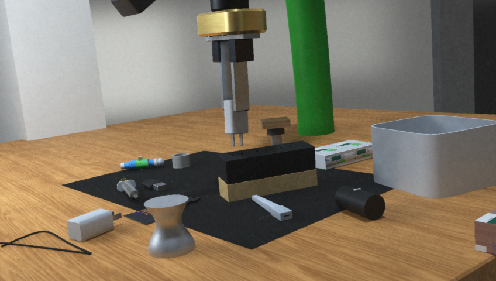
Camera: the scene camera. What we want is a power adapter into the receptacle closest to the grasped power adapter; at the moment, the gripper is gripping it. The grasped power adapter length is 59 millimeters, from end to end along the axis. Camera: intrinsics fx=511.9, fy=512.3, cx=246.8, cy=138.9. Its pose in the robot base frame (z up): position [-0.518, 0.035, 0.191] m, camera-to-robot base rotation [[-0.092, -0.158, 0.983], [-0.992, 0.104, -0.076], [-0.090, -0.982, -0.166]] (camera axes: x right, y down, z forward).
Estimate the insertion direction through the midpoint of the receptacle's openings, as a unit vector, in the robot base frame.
[0.08, 0.02, -1.00]
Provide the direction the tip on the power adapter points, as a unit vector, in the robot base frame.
[-0.09, 0.06, -0.99]
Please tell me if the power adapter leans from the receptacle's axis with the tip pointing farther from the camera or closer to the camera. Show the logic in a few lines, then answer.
If it were straight, the power adapter would be seen about 75° from end-on
It's seen about 85° from end-on
Its back end leans 85 - 75 = 10° farther from the camera, so its tip points closer to the camera
Final answer: Closer
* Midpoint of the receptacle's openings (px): [237, 154]
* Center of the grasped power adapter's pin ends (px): [237, 146]
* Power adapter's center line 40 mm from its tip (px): [236, 114]
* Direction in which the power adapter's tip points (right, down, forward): [0.04, 1.00, 0.07]
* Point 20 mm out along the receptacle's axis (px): [236, 139]
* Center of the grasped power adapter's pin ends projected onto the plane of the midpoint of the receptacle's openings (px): [237, 154]
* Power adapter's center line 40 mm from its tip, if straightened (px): [235, 115]
